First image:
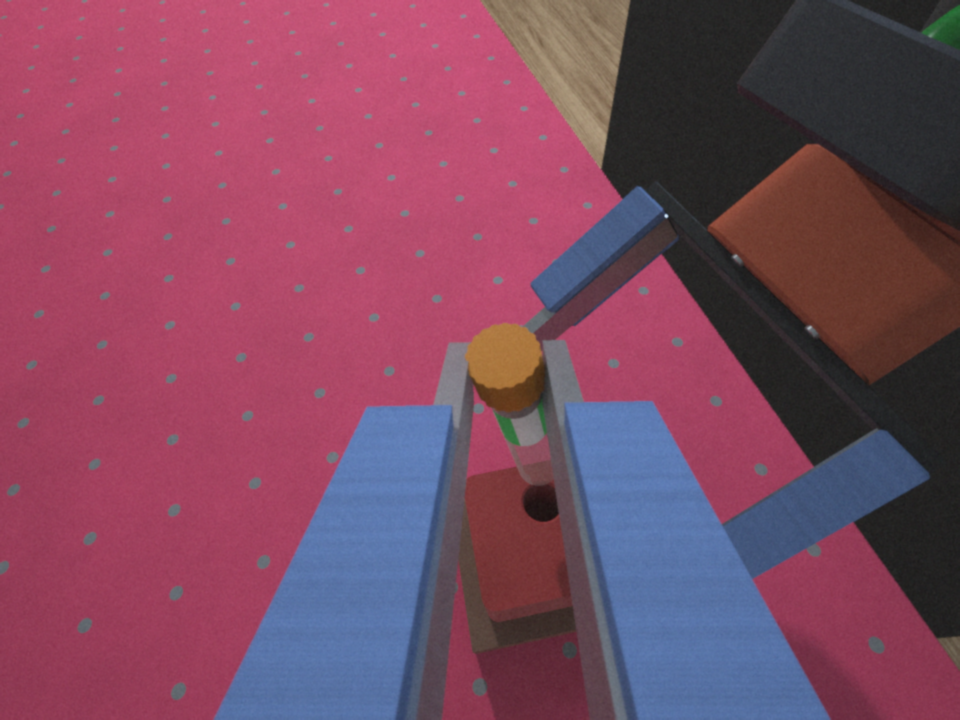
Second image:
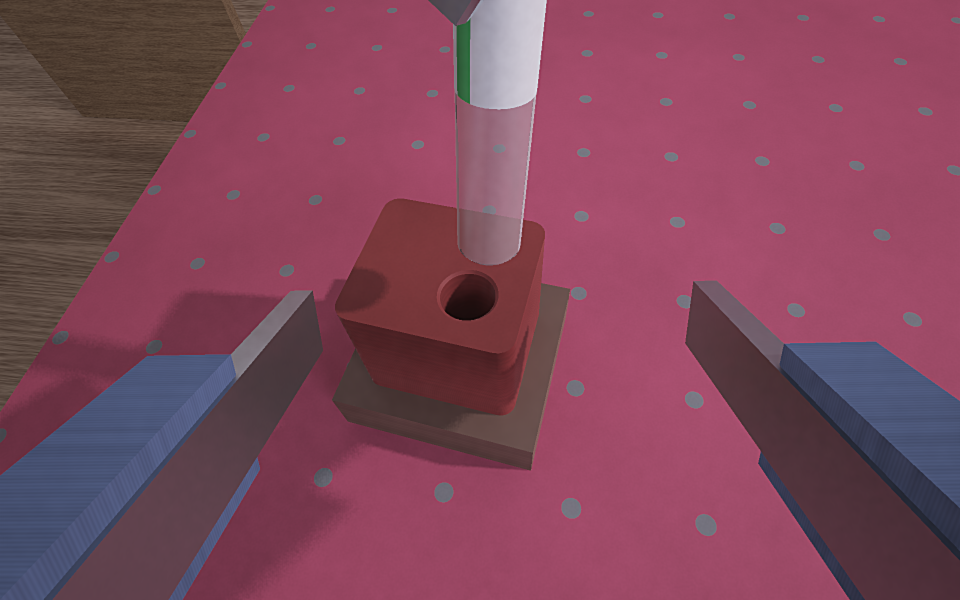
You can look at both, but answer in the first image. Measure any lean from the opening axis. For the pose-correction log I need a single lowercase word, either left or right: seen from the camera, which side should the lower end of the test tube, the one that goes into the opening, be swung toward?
left
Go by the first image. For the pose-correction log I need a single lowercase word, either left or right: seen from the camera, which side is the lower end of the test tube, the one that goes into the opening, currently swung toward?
right
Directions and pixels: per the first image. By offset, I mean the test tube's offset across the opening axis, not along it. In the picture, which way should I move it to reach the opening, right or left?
right
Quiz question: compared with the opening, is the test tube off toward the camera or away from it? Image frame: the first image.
Away from it
